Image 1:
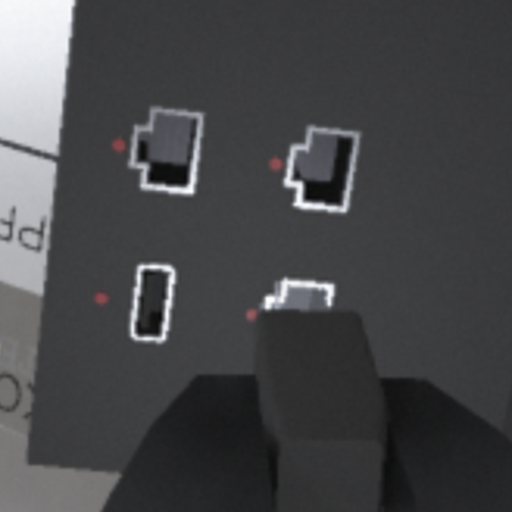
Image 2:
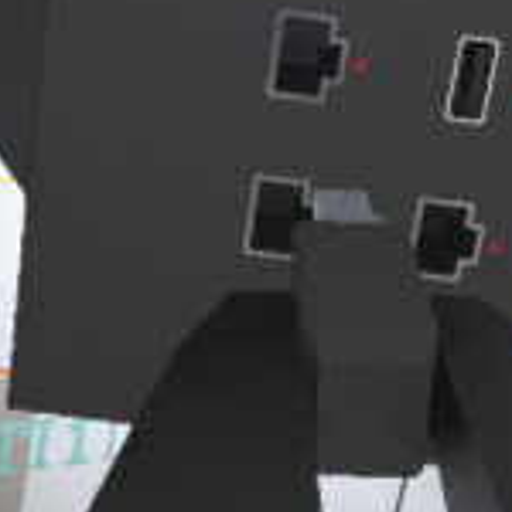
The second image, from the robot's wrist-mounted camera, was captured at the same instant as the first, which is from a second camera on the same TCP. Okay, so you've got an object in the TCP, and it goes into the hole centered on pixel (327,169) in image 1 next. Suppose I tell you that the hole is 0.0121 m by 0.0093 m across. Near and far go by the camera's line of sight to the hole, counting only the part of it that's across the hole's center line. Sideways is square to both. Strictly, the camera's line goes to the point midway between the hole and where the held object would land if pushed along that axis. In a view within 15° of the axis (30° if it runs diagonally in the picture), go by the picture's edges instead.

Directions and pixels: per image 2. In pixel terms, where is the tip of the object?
[338, 231]
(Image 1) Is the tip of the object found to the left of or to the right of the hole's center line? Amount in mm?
12.1 mm left
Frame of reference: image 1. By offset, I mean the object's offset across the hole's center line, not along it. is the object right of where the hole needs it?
no
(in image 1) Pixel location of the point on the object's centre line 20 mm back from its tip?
[308, 382]
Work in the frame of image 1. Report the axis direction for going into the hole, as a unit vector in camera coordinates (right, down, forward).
[-0.04, -0.30, 0.95]
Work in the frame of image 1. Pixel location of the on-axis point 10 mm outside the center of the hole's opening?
[335, 187]
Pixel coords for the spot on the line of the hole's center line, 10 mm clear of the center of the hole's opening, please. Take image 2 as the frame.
[275, 245]
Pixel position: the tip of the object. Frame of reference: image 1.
[297, 318]
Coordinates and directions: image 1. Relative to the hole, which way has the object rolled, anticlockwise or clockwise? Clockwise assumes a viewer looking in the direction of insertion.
anticlockwise
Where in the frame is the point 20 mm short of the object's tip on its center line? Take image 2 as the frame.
[350, 300]
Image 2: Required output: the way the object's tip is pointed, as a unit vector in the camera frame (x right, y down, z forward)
[0.00, -0.32, 0.95]
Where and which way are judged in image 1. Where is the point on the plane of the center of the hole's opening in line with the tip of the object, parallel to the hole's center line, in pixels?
[276, 244]
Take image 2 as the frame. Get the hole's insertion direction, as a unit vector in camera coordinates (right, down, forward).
[0.03, -0.34, 0.94]
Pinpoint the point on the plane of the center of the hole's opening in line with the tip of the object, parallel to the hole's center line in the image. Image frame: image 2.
[330, 141]
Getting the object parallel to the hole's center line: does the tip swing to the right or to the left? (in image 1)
left
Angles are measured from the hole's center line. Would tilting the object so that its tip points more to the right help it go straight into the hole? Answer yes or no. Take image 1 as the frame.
no
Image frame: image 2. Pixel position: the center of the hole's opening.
[276, 217]
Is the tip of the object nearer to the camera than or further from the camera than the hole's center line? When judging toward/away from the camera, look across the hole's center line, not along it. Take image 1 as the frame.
further
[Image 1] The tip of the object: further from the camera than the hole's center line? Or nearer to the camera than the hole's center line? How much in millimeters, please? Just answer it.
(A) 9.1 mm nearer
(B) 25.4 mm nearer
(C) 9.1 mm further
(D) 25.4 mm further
C
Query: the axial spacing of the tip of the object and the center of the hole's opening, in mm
32.2
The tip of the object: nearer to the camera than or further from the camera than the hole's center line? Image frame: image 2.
nearer
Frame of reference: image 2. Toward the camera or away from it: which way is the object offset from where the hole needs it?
Toward
